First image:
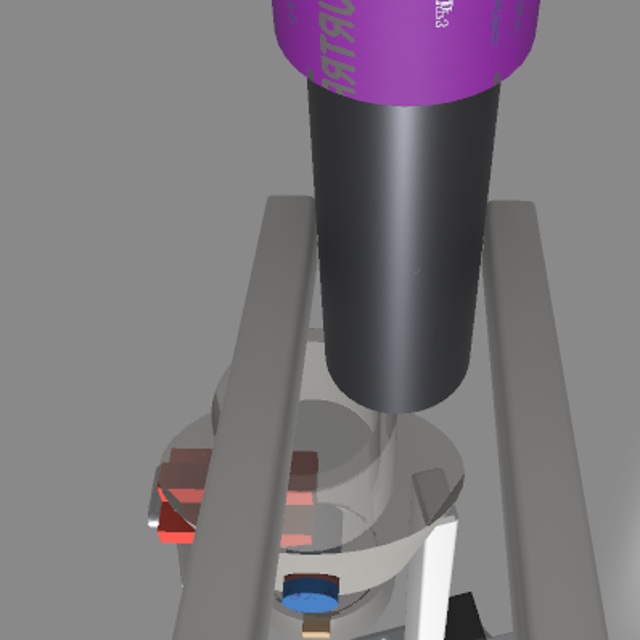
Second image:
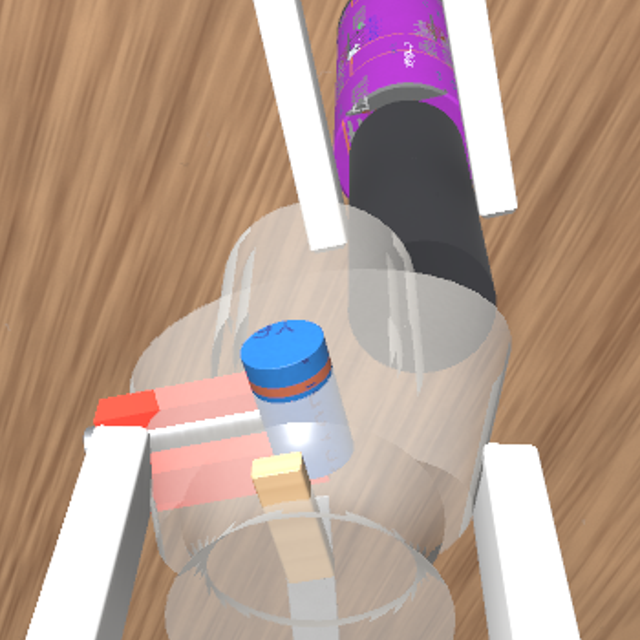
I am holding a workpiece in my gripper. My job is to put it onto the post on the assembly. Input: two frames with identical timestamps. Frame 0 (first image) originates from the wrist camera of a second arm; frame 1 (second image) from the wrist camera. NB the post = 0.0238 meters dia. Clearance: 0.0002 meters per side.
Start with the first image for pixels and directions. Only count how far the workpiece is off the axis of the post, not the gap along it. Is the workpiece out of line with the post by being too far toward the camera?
Yes
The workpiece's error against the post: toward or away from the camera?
Toward
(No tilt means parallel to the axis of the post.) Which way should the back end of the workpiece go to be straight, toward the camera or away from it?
Toward the camera, by 3°.
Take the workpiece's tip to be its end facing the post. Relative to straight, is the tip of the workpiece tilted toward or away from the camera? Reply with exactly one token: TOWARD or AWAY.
TOWARD
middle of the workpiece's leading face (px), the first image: (304, 405)
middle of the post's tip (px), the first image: (397, 351)
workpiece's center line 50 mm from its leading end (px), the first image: (318, 530)
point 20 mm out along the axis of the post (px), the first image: (396, 416)
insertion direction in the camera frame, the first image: [0.02, -0.68, -0.73]
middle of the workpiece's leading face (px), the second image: (319, 289)
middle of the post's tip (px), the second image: (422, 309)
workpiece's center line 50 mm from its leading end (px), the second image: (313, 495)
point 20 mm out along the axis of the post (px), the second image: (428, 374)
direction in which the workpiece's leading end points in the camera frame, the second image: [0.01, -0.63, 0.78]
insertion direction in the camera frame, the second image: [0.02, -0.59, 0.81]
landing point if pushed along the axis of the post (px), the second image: (320, 279)
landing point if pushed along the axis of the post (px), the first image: (303, 394)
